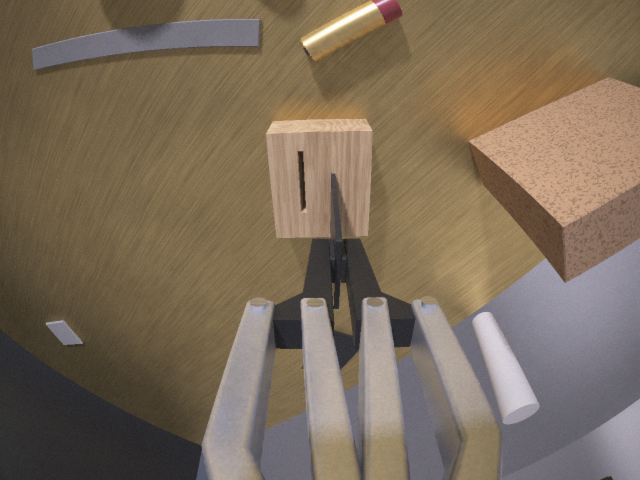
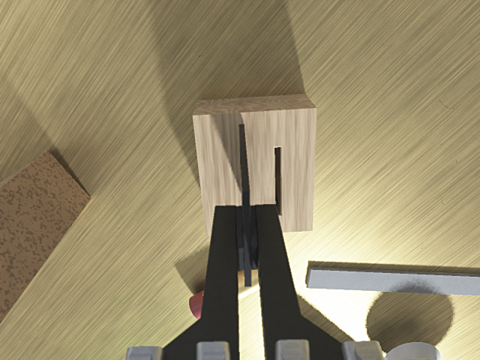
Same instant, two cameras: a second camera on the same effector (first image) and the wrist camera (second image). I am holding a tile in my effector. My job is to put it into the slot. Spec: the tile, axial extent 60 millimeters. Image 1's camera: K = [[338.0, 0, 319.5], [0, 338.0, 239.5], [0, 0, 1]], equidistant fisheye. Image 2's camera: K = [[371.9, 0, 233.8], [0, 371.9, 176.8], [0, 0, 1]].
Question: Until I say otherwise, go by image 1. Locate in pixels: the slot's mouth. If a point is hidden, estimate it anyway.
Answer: (302, 183)
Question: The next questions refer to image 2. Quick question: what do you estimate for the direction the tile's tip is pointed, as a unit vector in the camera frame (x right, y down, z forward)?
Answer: [0.00, -0.43, 0.90]
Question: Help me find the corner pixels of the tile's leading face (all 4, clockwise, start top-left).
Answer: (238, 124), (244, 123), (245, 194), (241, 194)
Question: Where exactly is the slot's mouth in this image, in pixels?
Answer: (278, 182)
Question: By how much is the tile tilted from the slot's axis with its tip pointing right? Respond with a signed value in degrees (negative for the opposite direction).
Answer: 0
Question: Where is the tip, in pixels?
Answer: (242, 160)
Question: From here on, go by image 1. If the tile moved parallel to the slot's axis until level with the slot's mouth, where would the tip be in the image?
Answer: (332, 202)
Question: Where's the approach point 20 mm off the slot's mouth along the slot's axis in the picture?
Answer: (300, 201)
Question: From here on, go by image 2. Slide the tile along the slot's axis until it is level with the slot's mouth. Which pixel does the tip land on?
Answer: (242, 160)
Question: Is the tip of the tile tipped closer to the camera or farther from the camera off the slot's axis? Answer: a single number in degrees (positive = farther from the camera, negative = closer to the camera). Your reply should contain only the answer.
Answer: 0
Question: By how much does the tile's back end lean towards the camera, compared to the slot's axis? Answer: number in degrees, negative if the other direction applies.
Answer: 0
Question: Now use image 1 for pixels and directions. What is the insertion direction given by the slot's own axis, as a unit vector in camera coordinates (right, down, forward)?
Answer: [0.00, -0.55, 0.83]
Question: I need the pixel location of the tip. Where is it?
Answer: (332, 202)
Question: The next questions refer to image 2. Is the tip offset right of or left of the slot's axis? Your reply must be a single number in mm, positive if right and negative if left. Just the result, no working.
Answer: -13.8
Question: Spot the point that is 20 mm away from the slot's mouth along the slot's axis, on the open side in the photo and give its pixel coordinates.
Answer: (283, 204)
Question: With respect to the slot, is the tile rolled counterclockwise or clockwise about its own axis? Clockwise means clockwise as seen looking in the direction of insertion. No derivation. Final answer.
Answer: Clockwise
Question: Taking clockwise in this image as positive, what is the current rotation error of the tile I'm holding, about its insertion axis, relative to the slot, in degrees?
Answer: +2°
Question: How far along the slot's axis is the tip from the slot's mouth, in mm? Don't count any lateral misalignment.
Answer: 0.1 mm
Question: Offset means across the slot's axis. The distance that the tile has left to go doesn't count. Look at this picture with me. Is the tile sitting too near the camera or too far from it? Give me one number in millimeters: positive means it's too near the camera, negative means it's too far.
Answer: +13.1 mm
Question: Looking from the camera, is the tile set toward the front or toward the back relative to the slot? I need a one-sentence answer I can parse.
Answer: It is set toward the front.
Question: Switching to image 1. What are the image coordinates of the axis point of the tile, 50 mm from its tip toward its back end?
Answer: (336, 261)
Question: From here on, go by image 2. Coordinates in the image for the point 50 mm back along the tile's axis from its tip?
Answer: (246, 223)
